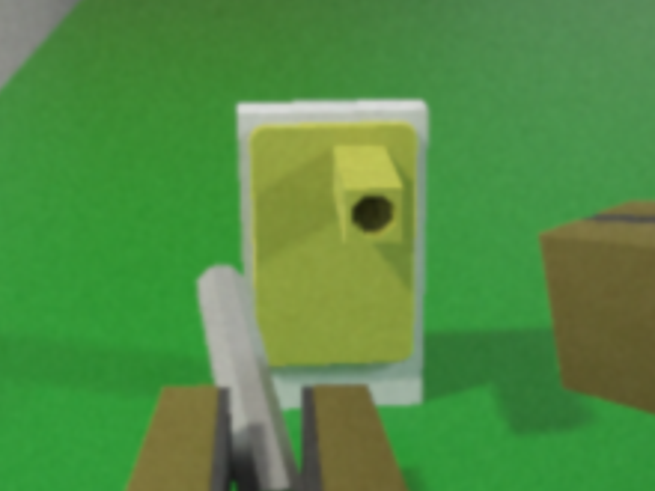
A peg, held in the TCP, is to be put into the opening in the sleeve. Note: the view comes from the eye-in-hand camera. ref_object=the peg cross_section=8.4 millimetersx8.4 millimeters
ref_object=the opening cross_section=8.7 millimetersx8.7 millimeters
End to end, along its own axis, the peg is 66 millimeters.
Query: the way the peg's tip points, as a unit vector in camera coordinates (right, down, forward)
[-0.19, -0.34, 0.92]
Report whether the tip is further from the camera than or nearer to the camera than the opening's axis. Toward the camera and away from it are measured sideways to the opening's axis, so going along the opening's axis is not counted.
Further
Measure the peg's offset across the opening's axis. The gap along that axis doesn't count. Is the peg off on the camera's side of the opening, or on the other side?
the other side
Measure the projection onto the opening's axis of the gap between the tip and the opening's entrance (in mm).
10
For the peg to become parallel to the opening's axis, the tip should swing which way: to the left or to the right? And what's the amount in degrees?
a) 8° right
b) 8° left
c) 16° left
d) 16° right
a
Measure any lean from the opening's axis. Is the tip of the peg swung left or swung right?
It's swung left.
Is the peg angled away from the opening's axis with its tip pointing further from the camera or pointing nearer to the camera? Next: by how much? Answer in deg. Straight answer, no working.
4° nearer
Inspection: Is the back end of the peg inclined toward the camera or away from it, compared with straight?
The back end is inclined 4° away from the camera.
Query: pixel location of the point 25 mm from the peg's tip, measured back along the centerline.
(236, 353)
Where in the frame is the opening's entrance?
(373, 215)
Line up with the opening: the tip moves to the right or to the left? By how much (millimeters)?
30 mm right
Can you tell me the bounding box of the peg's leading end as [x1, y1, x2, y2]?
[198, 266, 243, 307]
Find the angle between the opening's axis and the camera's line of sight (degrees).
20
